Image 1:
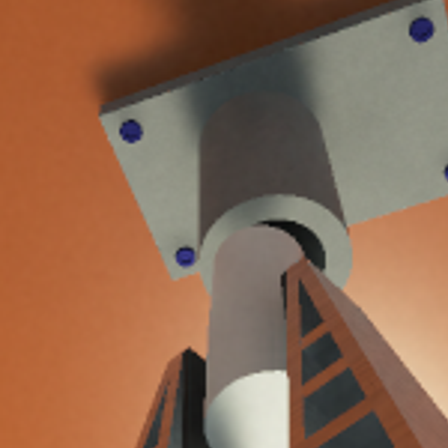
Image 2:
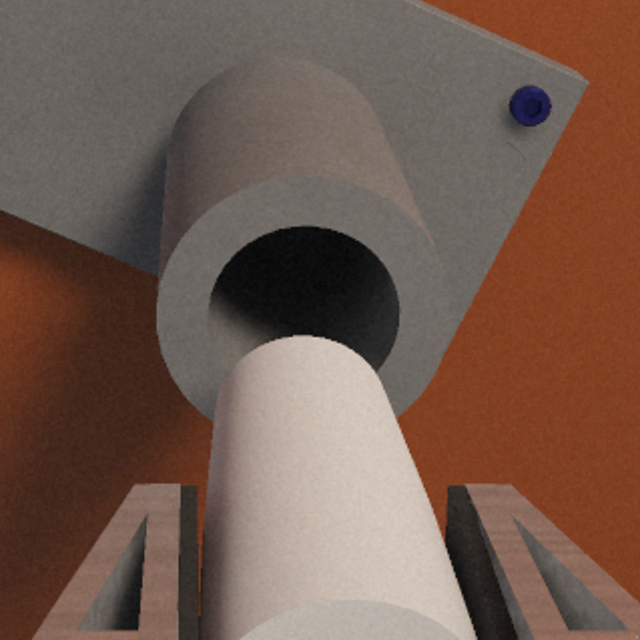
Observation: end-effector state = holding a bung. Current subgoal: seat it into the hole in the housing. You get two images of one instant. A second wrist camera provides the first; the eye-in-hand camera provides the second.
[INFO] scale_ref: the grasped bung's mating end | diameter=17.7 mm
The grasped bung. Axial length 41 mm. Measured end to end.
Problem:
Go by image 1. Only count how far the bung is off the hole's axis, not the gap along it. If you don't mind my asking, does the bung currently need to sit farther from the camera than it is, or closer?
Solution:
farther
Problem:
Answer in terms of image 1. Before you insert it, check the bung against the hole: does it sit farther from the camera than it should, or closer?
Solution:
Closer
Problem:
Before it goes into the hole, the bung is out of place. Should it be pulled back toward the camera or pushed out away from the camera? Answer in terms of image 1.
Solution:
Pushed out
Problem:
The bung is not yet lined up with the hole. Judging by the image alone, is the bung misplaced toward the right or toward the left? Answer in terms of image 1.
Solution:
Toward the left
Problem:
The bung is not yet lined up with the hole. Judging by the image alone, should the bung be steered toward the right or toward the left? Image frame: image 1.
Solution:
Toward the right
